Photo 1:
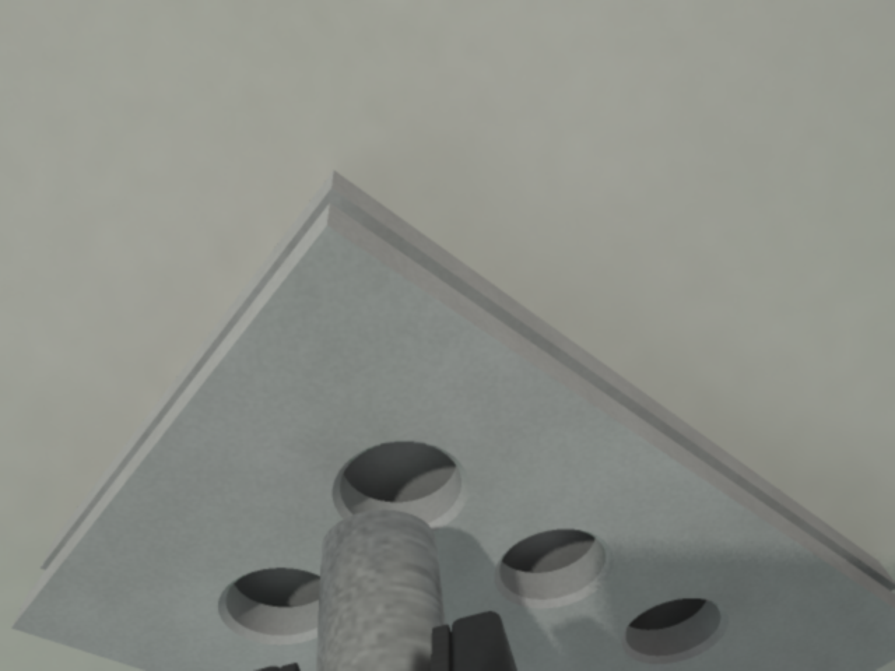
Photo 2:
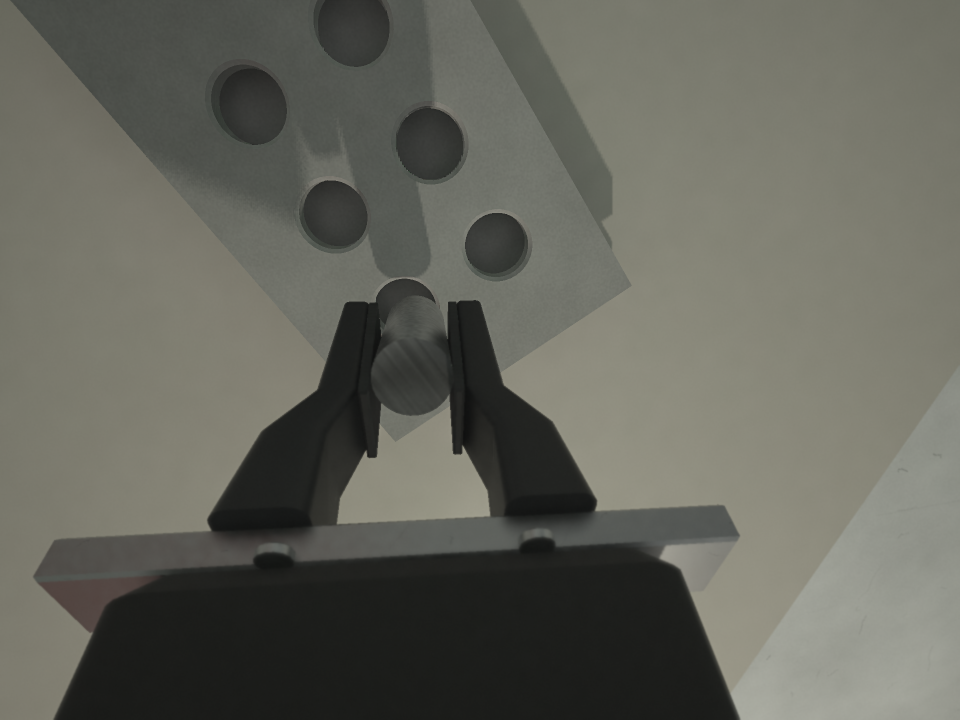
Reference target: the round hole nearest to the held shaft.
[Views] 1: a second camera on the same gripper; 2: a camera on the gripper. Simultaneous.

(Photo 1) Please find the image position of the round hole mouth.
(401, 492)
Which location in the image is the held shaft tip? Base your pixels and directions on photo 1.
(379, 547)
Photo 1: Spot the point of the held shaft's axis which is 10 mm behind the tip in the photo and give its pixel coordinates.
(381, 617)
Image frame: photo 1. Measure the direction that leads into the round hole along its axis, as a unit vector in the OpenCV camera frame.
[-0.09, -0.54, 0.83]
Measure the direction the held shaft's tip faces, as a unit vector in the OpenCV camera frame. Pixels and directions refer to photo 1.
[-0.11, -0.60, 0.79]
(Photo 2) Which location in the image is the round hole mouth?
(405, 310)
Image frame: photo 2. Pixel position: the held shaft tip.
(415, 323)
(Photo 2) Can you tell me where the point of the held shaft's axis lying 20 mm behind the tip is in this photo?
(414, 342)
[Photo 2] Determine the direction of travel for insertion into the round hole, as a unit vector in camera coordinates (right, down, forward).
[-0.10, -0.35, 0.93]
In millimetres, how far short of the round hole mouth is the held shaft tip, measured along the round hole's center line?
9.6 mm
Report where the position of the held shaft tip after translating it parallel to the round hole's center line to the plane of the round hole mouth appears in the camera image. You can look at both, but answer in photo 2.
(416, 313)
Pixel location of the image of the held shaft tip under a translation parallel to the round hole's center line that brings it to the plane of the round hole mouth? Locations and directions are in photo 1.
(378, 493)
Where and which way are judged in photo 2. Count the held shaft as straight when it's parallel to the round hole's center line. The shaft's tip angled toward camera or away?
away
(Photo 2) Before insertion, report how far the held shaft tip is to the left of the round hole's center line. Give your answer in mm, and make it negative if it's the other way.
-3.2
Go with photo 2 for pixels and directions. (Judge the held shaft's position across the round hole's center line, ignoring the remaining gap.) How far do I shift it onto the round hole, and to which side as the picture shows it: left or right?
3.2 mm to the left
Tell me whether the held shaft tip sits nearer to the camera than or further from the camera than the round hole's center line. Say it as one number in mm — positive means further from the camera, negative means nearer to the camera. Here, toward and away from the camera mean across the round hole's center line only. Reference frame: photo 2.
0.7
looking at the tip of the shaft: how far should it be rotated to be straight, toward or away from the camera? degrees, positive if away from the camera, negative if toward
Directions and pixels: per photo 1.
+4°
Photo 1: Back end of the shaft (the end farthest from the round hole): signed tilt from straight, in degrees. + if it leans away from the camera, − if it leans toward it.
4°
